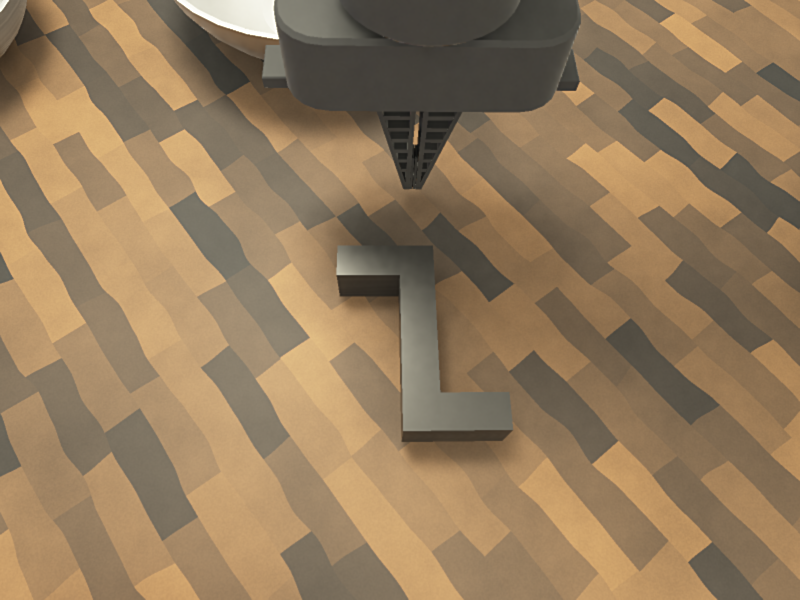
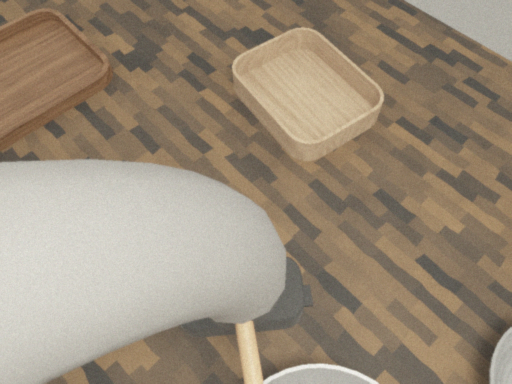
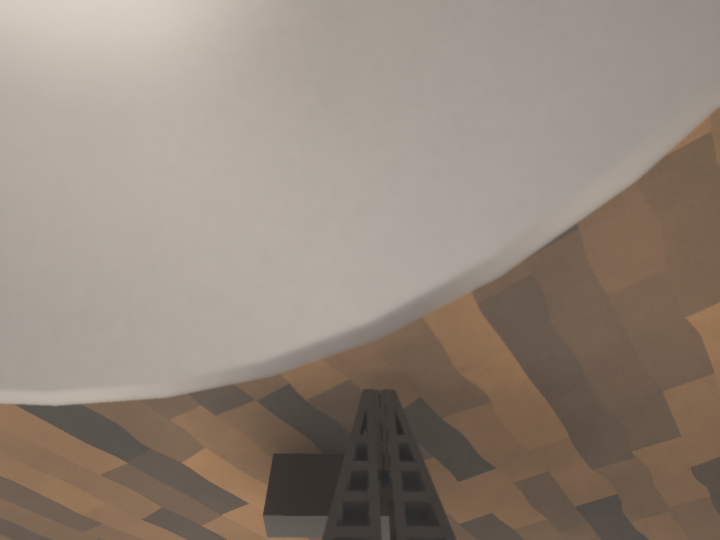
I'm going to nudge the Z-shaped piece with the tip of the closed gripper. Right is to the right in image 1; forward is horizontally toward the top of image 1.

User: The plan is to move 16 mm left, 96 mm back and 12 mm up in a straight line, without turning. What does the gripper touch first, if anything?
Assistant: The Z-shaped piece
